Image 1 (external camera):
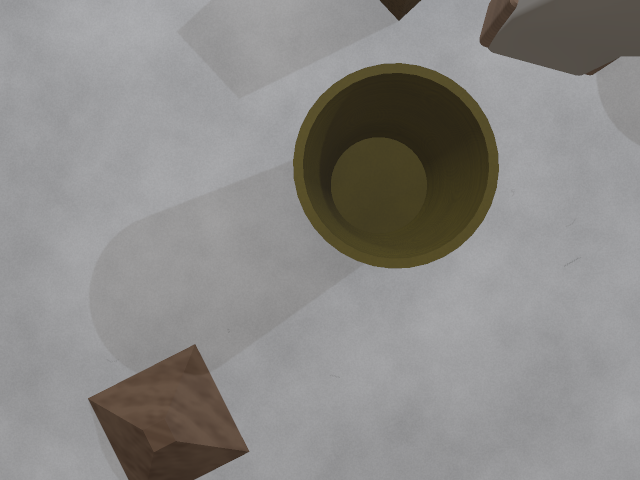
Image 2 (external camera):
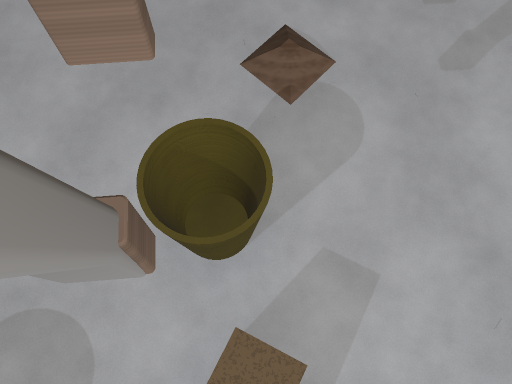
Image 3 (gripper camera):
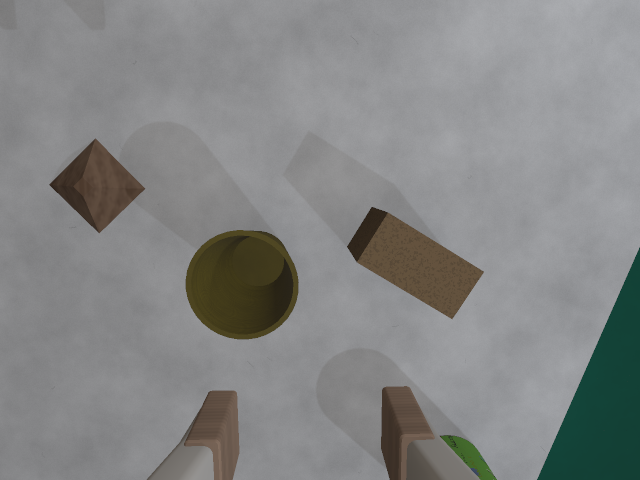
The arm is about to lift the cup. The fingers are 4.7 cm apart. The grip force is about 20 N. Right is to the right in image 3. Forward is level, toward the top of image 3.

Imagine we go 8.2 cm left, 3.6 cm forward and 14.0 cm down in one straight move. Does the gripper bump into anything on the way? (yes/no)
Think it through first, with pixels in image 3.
Path of the gripper's tip: (310, 420) to (185, 246)
Height above the table: 21.0 cm to 7.0 cm
After 15.1 cm, a finger hits the cup at (230, 236).
Answer: yes
